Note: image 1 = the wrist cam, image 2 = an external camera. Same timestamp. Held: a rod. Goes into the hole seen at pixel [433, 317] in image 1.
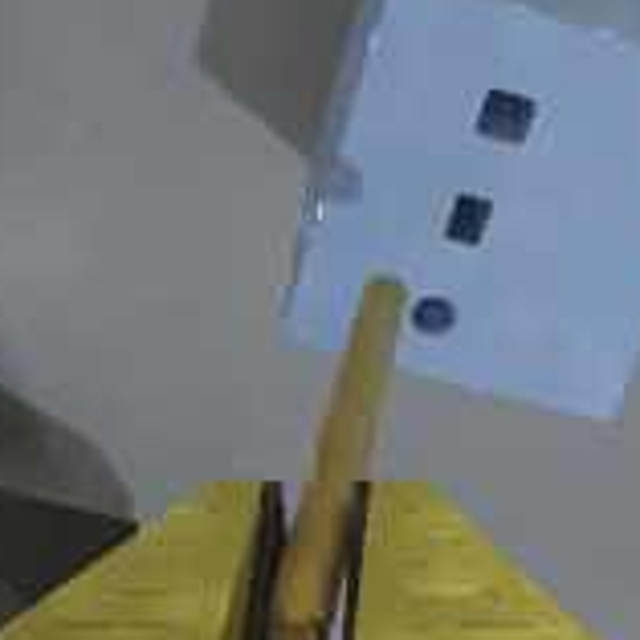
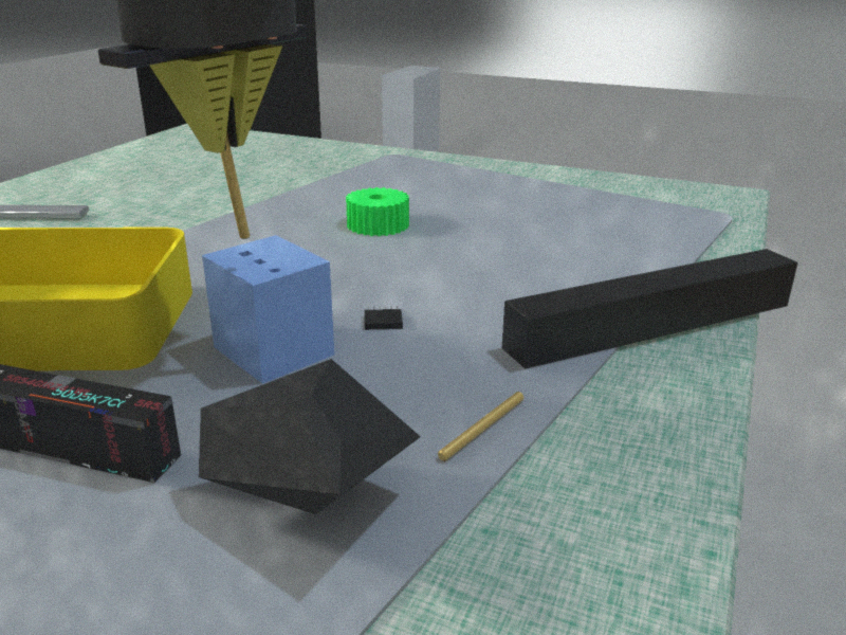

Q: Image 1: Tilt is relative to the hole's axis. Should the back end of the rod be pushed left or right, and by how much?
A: Right, 5°

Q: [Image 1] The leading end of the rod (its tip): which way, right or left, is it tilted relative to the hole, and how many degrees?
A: Right, 5°

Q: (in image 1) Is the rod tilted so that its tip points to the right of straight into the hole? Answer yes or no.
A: yes

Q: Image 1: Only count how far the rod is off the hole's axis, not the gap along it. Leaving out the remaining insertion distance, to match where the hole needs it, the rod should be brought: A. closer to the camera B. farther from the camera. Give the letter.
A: B

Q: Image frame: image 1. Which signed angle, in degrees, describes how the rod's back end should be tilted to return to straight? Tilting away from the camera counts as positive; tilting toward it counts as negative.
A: +4°

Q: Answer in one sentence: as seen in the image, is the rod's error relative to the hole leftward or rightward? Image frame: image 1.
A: Its error is leftward.

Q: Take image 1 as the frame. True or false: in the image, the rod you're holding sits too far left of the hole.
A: True
